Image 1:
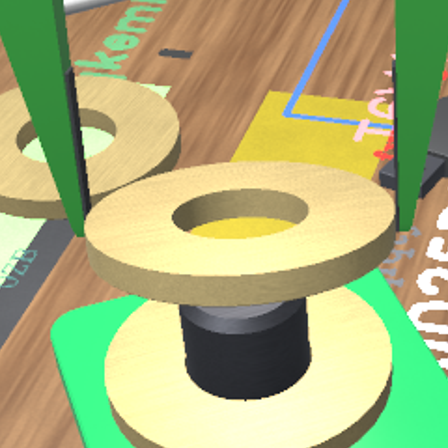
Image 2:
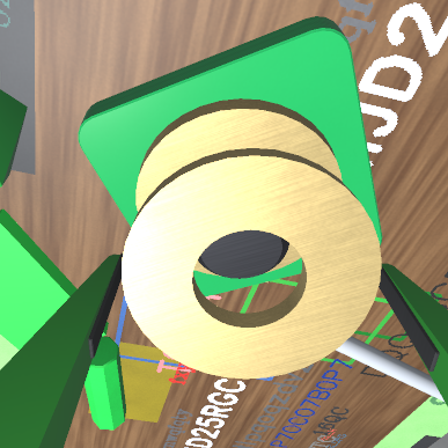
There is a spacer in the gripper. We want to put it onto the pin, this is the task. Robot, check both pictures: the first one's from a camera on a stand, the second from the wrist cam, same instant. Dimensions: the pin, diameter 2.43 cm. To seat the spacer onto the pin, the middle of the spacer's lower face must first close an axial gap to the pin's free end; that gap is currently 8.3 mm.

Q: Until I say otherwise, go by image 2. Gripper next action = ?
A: Tilt the spacer's back end 14.7° away from the camera, pivoting on its leading end. Move the spacer 1.2 mm left and 1.7 mm away from the camera. Then guide it straight on.
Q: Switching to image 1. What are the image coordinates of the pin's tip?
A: (240, 283)
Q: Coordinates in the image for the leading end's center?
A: (243, 242)
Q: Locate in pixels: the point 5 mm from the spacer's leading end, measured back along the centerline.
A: (241, 217)
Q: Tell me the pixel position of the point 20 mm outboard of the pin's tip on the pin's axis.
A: (231, 196)
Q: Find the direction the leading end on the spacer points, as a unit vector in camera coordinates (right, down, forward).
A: [0.03, 0.88, 0.47]
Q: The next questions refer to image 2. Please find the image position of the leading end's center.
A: (247, 268)
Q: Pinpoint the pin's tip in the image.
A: (240, 250)
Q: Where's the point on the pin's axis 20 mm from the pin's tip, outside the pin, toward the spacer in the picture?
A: (245, 312)
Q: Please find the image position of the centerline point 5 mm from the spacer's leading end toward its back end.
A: (248, 279)
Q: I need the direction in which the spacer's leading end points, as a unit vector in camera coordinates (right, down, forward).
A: [0.04, -0.46, 0.89]
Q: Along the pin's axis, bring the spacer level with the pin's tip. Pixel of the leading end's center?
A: (245, 244)
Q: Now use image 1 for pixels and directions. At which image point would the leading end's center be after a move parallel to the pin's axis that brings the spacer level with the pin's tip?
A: (246, 277)
